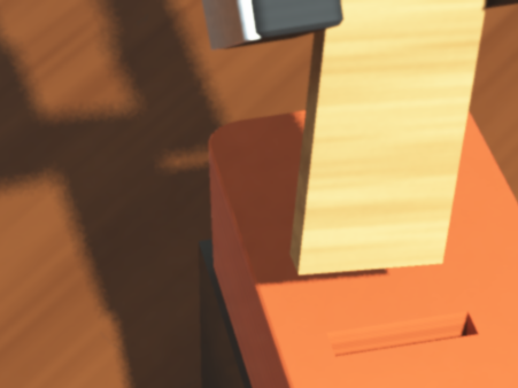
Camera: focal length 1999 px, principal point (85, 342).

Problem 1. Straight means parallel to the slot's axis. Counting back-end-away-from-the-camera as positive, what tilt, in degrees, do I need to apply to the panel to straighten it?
-3 degrees
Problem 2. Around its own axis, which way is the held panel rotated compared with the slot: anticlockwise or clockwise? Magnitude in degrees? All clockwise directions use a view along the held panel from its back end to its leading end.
1° anticlockwise
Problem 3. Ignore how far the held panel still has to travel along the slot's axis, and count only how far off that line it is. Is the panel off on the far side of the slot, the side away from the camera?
No
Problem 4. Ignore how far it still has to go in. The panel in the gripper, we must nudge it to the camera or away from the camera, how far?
Away from the camera, 1.4 mm.
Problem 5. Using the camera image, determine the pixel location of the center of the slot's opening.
(402, 333)
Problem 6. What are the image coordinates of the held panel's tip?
(365, 260)
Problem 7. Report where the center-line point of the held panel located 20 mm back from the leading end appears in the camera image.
(387, 100)
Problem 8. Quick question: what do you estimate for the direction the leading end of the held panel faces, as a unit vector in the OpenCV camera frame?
[-0.02, 0.78, 0.62]
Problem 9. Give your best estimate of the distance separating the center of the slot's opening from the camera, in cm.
22.6 cm
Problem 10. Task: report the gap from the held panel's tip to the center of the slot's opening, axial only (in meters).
0.0114
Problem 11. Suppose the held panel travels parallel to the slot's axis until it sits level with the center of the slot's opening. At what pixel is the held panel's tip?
(364, 340)
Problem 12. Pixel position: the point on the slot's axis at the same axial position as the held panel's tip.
(405, 253)
